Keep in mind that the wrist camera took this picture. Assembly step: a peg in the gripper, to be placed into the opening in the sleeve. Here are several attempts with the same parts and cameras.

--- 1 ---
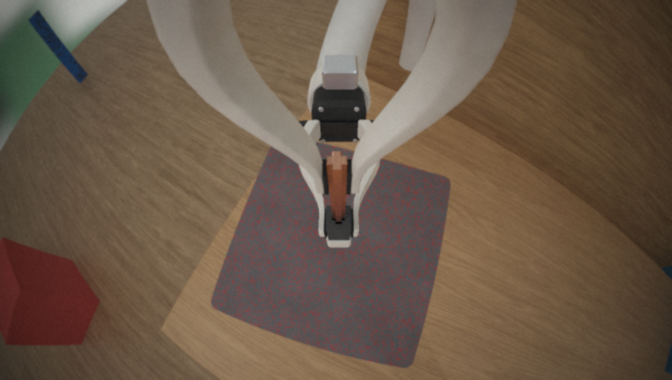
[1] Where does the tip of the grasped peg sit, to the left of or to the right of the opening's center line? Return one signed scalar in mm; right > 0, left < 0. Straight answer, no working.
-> +0.1
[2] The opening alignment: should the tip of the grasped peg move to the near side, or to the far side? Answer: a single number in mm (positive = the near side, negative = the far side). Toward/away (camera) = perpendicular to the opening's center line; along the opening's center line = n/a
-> -0.1
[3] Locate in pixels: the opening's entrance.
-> [338, 217]
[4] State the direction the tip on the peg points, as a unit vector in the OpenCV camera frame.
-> [0.02, 0.37, 0.93]

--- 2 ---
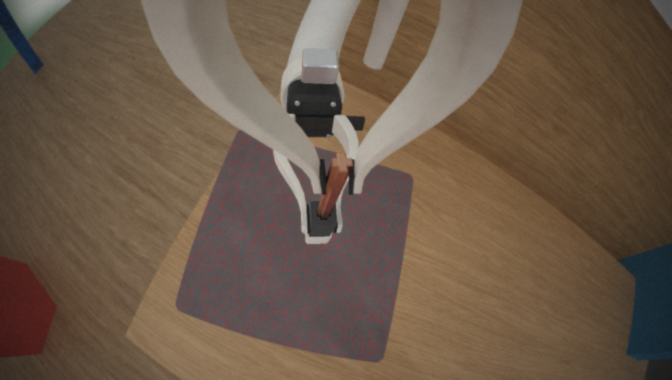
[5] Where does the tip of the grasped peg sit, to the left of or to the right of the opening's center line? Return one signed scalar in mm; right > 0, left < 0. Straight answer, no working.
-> 0.0
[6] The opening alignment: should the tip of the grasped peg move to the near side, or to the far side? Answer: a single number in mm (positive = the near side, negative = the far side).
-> 0.0
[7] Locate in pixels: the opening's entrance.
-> [323, 212]
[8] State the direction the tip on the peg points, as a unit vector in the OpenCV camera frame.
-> [-0.14, 0.34, 0.93]

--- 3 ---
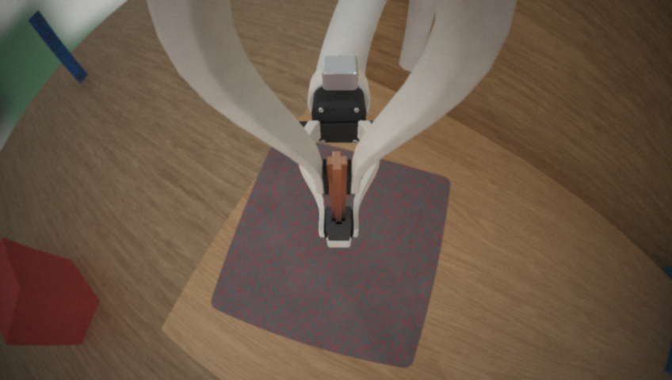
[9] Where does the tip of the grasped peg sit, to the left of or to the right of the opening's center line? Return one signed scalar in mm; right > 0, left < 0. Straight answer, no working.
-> 0.0
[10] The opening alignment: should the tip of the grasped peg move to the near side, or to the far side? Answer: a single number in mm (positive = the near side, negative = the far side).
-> 0.0
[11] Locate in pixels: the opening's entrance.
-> [338, 217]
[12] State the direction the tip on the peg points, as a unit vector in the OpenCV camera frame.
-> [0.02, 0.37, 0.93]

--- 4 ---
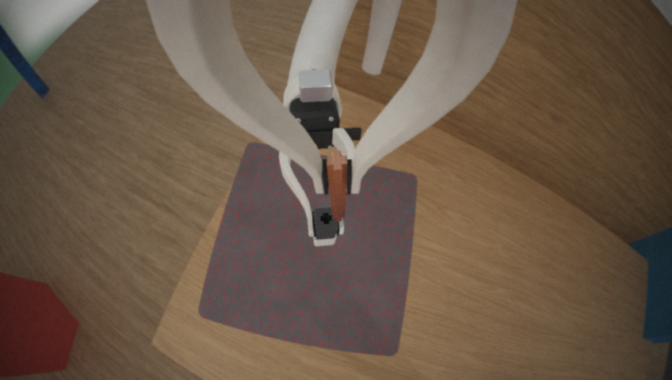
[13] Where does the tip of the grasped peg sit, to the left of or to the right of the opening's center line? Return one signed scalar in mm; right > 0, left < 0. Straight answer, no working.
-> +8.0
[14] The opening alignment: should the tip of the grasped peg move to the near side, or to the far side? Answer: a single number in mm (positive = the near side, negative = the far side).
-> -5.1
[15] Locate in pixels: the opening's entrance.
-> [326, 218]
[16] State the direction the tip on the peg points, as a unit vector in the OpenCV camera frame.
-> [0.02, 0.37, 0.93]

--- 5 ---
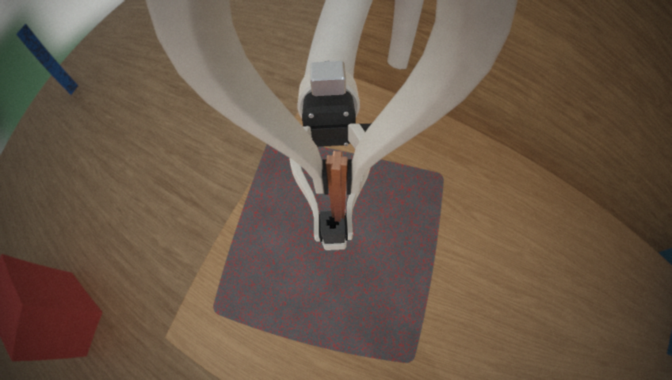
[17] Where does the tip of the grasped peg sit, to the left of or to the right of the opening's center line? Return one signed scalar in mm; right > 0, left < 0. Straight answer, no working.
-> +4.3
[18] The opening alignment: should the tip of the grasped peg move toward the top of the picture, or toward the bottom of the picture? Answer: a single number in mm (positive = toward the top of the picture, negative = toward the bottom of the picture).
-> -1.4
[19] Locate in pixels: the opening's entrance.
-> [332, 222]
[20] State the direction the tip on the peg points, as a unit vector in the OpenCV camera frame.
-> [0.02, 0.37, 0.93]
